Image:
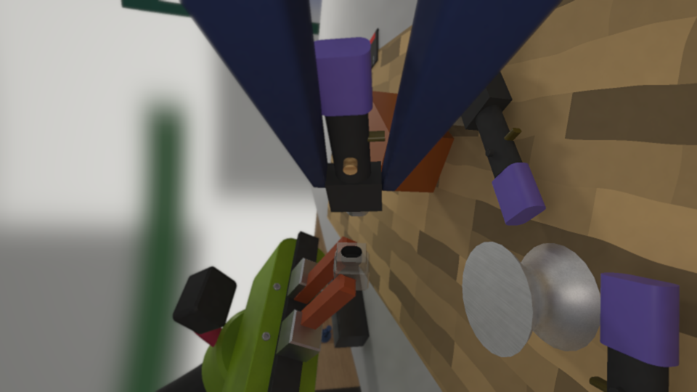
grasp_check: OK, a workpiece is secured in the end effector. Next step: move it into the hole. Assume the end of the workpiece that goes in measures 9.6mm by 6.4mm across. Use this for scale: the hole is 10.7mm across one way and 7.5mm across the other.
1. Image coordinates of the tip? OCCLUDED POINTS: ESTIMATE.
(357, 210)

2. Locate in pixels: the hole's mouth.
(351, 251)

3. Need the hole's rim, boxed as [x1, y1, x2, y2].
[341, 245, 362, 257]

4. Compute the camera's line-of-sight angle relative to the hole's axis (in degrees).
38°

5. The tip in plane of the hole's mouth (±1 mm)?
No

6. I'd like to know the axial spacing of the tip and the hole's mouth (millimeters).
36 mm

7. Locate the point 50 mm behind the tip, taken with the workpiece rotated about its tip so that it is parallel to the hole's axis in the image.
(358, 103)

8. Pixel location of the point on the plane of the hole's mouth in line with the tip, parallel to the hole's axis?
(357, 260)

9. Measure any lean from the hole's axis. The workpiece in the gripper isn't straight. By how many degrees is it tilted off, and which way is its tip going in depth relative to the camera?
10°, tip away from the camera

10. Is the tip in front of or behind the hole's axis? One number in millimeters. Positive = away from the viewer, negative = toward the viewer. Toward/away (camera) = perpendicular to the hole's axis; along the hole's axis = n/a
-6
